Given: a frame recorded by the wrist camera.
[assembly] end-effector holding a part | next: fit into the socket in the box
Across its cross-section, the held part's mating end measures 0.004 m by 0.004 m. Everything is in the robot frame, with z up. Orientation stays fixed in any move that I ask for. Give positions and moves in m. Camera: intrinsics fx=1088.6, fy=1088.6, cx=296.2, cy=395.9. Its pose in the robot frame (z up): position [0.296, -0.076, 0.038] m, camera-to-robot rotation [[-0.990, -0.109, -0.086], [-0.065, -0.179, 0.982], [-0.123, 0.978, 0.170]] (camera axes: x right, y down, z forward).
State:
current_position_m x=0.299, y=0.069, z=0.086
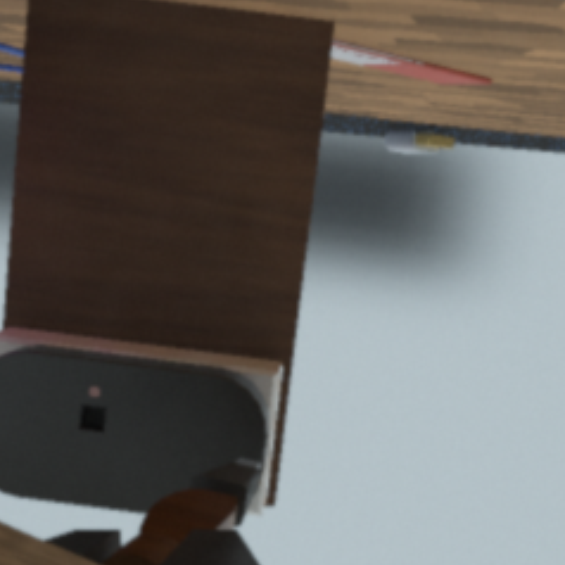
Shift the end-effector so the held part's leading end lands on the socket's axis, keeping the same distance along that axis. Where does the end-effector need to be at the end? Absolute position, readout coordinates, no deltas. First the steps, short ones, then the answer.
Now at x=0.299, y=0.069, z=0.086
Move by x=0.032, y=0.003, z=-0.003
x: 0.299 + 0.032 = 0.331
y: 0.069 + 0.003 = 0.072
z: 0.086 - 0.003 = 0.083
Answer: x=0.331, y=0.072, z=0.083
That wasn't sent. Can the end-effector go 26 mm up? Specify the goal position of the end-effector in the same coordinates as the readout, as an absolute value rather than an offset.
x=0.299, y=0.069, z=0.112
